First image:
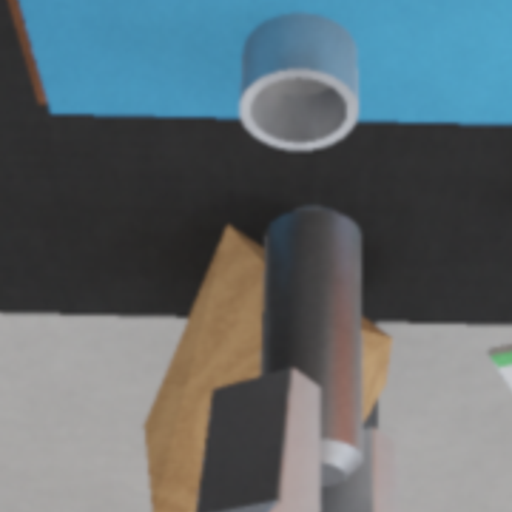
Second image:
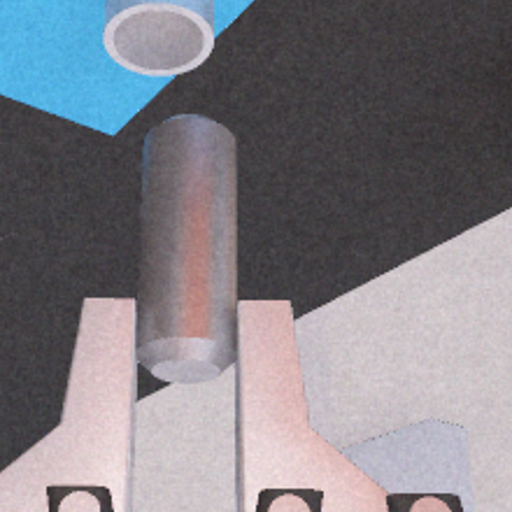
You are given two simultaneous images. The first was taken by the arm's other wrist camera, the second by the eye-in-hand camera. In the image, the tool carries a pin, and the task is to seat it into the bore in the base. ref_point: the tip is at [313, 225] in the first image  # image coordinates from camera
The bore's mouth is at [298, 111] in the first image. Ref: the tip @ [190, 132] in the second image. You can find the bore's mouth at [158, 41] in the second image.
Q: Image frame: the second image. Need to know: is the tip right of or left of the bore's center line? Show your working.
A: Tip at [190, 132], bore at [158, 41]
Gap along the axis ≈ 15.1 mm
Pushed straight in, it lands at [191, 43]
Its miss has a component of 32.4 px right
Scale that way ≈ 7.02 px/mm
Offset = 32.4 / 7.02 = 4.6 mm
=> right
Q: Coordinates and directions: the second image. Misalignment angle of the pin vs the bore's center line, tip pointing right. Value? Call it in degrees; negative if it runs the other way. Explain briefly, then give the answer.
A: Tip at [190, 132]
30 mm back along its center line: [186, 334]
If it were straight, that would be at [187, 334]
The difference has a component of 1.4 px left
At about 8.03 px/mm, that's 1.4 / 8.03 = 0.2 mm
Its back end leans asin(0.2 / 30) = 0° that way
=> 0
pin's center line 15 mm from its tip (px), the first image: [311, 325]
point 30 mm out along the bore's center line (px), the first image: [295, 308]
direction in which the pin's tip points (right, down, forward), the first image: [0.02, -0.91, 0.40]
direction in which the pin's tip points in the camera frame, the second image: [0.03, -0.92, 0.40]
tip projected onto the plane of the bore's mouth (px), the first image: [314, 132]
